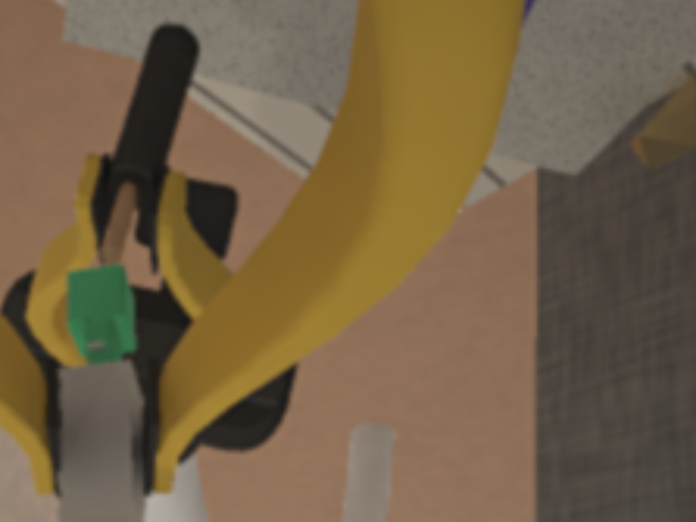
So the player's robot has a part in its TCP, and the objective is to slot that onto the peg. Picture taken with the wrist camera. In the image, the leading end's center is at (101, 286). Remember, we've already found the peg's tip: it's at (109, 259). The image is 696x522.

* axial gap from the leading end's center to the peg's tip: 10 mm
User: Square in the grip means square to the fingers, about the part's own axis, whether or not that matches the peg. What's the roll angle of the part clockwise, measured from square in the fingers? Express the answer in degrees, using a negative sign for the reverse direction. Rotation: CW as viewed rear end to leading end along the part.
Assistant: -11
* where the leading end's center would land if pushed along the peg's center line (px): (113, 246)
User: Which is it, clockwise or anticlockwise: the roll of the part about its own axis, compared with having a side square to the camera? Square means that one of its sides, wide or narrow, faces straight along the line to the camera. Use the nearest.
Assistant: anticlockwise
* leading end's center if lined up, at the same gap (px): (97, 298)
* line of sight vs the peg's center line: 54 deg
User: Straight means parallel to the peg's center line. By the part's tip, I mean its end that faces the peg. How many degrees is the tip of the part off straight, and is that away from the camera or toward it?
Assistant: 4°, away from the camera
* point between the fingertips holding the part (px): (103, 469)
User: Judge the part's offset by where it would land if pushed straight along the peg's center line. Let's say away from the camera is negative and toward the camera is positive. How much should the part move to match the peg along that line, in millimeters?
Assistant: -5 mm
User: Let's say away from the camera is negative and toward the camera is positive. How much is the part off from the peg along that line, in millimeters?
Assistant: +5 mm
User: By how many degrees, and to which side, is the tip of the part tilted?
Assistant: 15° to the left
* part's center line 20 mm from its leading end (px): (102, 370)
